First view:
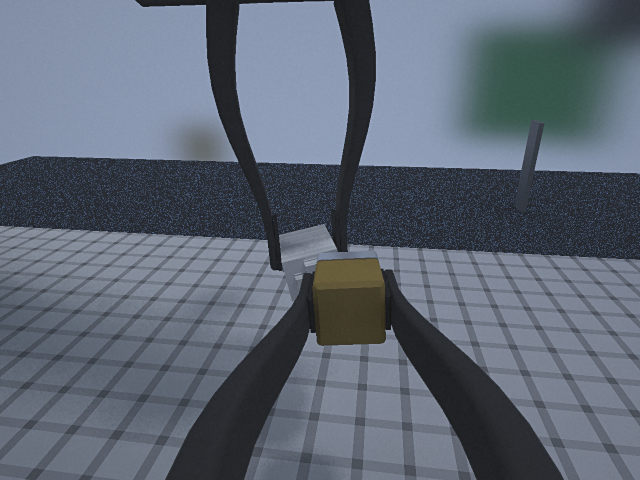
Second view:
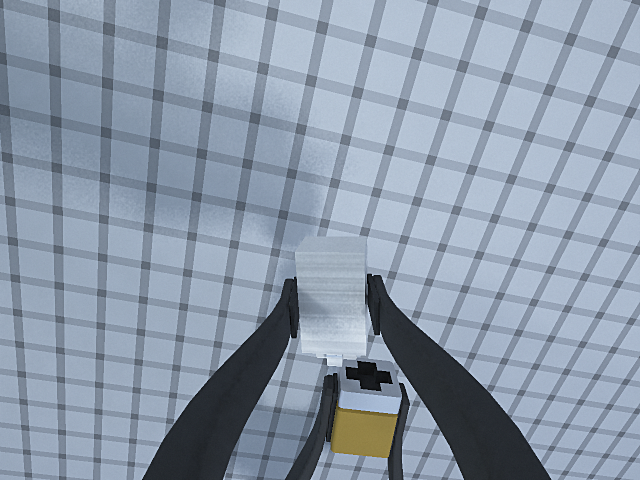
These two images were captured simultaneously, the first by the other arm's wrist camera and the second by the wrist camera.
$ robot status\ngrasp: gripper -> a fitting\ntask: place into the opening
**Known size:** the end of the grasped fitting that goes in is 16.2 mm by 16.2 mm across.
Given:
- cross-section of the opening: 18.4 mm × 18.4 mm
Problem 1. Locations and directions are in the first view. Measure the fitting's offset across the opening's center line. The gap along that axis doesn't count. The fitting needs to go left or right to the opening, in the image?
Right
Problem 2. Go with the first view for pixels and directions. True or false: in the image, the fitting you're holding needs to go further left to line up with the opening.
False
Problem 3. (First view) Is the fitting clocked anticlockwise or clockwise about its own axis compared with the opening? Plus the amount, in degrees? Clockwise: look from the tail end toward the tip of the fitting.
Clockwise, 8°
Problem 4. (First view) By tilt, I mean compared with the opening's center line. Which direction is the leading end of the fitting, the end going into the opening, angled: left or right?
right
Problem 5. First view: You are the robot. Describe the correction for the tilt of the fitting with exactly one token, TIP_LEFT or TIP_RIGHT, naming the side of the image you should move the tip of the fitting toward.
TIP_LEFT
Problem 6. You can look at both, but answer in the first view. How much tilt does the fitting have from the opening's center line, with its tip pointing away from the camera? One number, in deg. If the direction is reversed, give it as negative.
-1
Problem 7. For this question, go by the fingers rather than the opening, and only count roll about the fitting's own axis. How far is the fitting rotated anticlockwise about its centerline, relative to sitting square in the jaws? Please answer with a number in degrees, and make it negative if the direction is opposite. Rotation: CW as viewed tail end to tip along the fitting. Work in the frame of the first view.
-8
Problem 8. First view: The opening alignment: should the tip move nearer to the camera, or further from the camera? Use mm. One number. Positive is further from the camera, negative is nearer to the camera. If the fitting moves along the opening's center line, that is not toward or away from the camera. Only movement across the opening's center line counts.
-4
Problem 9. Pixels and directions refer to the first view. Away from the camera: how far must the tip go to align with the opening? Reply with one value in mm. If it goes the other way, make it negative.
-4
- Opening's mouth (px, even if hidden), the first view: [348, 279]
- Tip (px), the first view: [316, 281]
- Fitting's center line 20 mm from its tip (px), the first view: [311, 264]
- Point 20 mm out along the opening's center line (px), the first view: [347, 261]
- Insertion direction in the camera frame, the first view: [-0.03, 0.30, -0.95]
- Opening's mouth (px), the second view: [368, 375]
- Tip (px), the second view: [337, 354]
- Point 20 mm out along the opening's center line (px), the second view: [377, 331]
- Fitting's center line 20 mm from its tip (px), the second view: [335, 309]
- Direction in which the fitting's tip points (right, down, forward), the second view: [0.04, 0.96, 0.29]
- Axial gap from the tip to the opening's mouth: 6 mm
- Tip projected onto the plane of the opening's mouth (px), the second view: [335, 367]
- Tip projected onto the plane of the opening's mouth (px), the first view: [315, 287]
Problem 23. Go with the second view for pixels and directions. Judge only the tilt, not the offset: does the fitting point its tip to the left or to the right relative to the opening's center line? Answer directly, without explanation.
Right
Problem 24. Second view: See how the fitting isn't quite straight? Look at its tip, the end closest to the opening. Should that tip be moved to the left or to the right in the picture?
Left
